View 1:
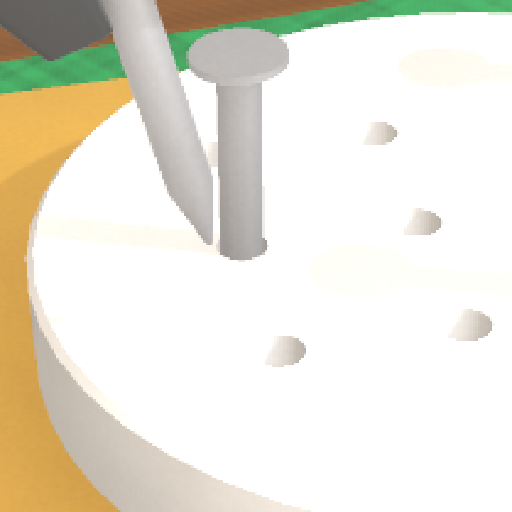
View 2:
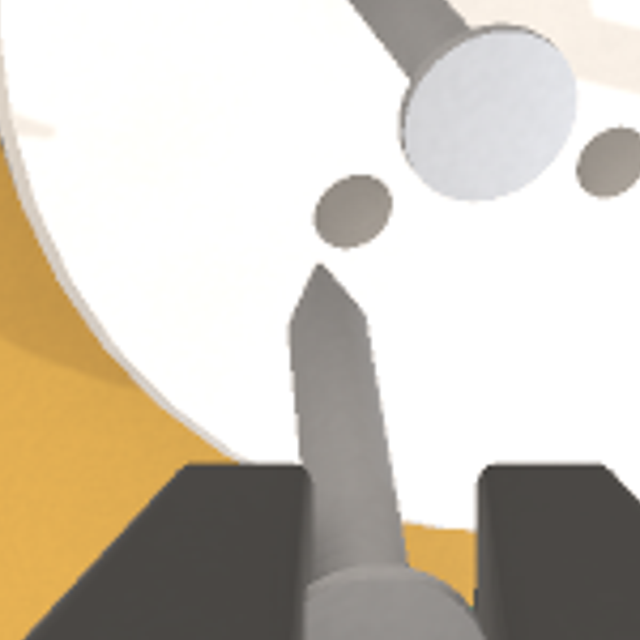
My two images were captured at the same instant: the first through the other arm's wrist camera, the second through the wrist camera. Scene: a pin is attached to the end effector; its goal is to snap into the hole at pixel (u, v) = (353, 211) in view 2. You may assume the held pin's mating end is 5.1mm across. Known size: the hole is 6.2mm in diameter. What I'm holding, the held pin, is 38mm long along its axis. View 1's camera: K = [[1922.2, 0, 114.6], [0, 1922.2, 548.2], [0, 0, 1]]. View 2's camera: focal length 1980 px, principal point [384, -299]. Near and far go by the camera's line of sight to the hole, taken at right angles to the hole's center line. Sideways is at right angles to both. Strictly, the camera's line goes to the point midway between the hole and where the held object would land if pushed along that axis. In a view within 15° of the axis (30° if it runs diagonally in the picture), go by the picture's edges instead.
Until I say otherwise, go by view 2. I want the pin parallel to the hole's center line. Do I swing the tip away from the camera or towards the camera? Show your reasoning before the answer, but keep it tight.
Tip at [319, 267]
30 mm back along its center line: [359, 563]
If it were straight, that would be at [493, 572]
The difference has a component of 70.0 px towards the camera
At about 14.23 px/mm, that's 70.0 / 14.23 = 4.9 mm
Its tail end leans asin(4.9 / 30) = 9° that way, so its tip points away from the camera
Final answer: towards

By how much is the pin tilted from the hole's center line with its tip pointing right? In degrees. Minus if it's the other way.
11

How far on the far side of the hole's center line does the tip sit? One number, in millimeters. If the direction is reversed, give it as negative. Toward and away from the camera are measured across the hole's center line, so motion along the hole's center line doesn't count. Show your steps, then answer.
View 2: tip at [319, 267], hole at [353, 211]
View 1: tip at [210, 243], hole at [278, 350]
Let g be the gap along the axis, d the offset away from view 2's camera, and s the offset to the right in view 2
s ≈ -4.0 mm
In view 2 it looks 1.8 mm out along the axis: 0.6 g + 0.8 d + 0.02 s = 1.8
In view 1 it looks 11.6 mm out along the axis: 0.8 g - 0.47 d + 0.37 s = 11.6
Solving: g = 12.3 mm, d = -6.9 mm
Final answer: -6.9

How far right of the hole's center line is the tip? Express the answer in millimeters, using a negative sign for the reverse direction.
-4.0
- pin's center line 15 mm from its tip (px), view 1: [169, 125]
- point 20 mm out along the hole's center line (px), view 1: [277, 196]
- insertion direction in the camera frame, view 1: [0.06, 0.73, 0.68]
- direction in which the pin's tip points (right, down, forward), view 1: [0.31, 0.72, 0.62]
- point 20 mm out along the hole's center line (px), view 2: [452, 369]
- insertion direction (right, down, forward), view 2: [-0.34, -0.28, 0.90]
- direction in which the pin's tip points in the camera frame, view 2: [-0.10, -0.24, 0.97]
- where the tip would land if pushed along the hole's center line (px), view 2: [266, 175]
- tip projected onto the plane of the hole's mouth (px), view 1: [213, 335]

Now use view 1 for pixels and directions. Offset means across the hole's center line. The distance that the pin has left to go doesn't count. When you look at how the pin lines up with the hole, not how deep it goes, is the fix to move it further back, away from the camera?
No
